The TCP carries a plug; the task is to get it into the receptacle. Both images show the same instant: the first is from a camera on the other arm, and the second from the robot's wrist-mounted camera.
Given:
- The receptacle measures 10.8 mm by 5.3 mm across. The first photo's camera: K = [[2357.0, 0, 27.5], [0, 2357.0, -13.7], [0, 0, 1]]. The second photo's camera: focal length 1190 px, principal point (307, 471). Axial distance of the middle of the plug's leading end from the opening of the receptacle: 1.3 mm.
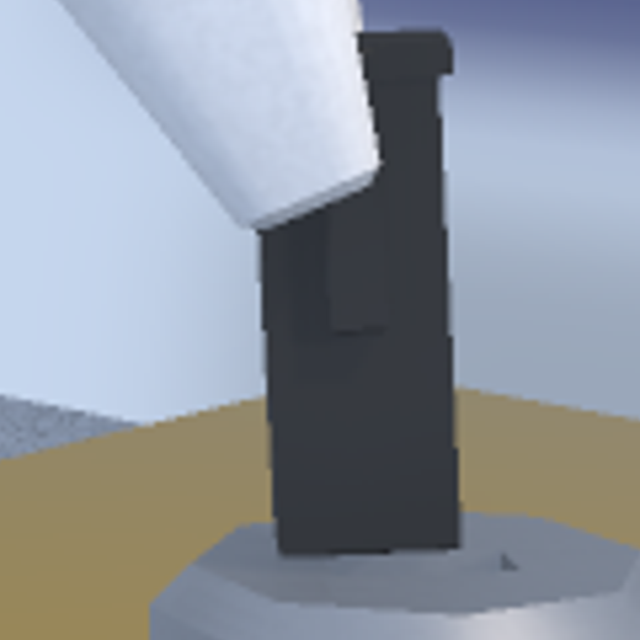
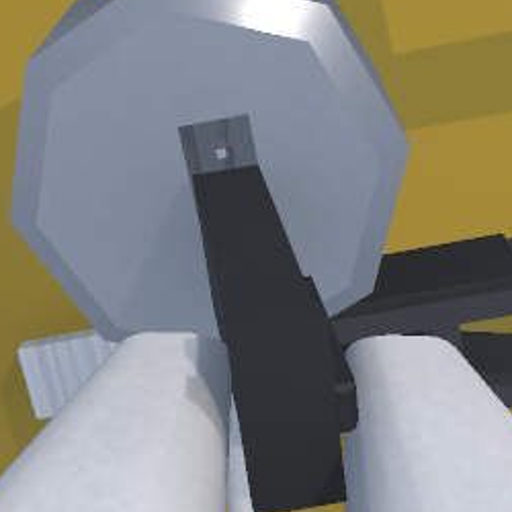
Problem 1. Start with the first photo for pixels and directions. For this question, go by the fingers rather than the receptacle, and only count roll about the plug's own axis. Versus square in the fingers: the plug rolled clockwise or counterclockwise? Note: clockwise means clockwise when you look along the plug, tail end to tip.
counterclockwise
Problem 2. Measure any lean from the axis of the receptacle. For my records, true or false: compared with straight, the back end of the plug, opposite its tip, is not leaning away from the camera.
True
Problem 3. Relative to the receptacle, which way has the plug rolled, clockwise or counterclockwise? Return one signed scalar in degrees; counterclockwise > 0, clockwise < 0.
-4
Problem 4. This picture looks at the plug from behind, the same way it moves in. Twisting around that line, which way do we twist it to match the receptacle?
Counterclockwise.
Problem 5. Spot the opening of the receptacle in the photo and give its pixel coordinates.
(419, 562)
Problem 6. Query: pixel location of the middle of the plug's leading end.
(366, 541)
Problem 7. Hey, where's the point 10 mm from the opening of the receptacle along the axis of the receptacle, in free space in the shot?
(414, 392)
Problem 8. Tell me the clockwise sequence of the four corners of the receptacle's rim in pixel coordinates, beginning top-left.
(320, 554), (501, 549), (521, 571), (334, 576)
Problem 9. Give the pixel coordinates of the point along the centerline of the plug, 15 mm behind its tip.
(353, 291)
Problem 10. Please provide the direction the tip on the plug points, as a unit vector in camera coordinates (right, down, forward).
[0.07, 0.99, 0.10]
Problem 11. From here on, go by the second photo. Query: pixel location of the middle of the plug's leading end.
(234, 235)
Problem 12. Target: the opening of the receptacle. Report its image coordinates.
(227, 191)
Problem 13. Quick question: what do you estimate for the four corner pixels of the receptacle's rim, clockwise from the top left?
(177, 127), (248, 113), (275, 251), (208, 263)
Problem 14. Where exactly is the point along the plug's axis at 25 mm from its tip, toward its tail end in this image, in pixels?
(278, 382)
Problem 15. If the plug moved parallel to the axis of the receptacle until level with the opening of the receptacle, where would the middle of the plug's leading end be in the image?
(234, 229)
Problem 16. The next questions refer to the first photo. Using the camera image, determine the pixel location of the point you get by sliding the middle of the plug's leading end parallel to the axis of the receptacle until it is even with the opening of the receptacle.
(366, 564)
